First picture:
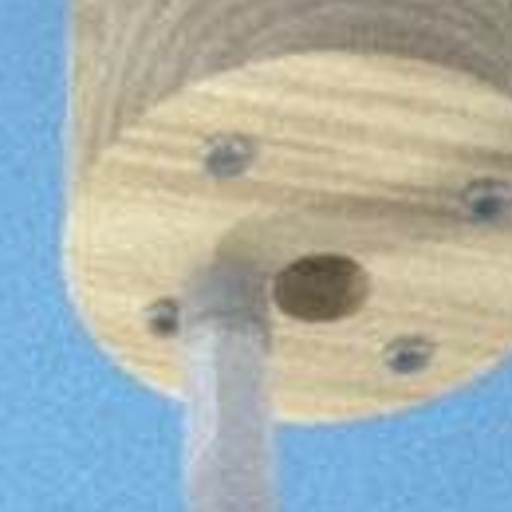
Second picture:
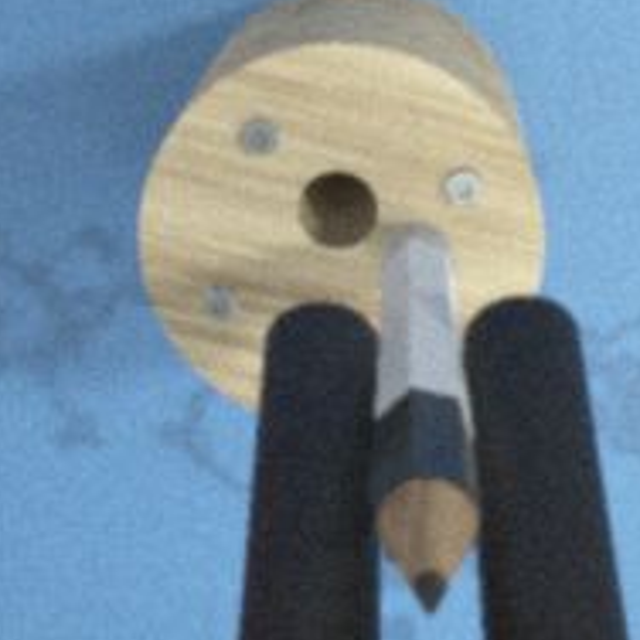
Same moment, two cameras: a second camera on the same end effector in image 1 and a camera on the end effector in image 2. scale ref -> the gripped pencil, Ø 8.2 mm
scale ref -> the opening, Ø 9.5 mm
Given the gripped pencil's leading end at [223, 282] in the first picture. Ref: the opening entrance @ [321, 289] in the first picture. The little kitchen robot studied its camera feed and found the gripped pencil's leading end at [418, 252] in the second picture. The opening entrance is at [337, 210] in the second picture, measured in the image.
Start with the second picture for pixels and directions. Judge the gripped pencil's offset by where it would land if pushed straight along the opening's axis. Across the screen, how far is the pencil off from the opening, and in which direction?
10 mm to the right

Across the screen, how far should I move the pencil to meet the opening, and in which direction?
10 mm to the left

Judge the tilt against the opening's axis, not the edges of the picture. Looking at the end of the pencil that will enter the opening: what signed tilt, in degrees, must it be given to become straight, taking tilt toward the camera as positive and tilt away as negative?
2°

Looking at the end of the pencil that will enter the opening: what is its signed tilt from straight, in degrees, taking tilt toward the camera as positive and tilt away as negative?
-2°

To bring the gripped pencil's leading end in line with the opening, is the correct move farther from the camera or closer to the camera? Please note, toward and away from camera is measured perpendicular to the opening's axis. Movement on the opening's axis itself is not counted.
closer

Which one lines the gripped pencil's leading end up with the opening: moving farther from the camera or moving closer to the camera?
closer
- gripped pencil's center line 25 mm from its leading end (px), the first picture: [231, 507]
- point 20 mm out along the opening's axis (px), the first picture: [336, 455]
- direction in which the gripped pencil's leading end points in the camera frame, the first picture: [-0.01, -0.83, 0.56]
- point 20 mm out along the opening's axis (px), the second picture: [329, 262]
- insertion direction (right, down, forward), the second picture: [0.04, -0.31, 0.95]
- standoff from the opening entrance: 3 mm
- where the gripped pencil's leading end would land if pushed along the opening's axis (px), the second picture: [418, 245]
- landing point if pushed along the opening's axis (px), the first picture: [222, 259]

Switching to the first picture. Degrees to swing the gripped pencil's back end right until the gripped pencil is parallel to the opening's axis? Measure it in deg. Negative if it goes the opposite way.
1
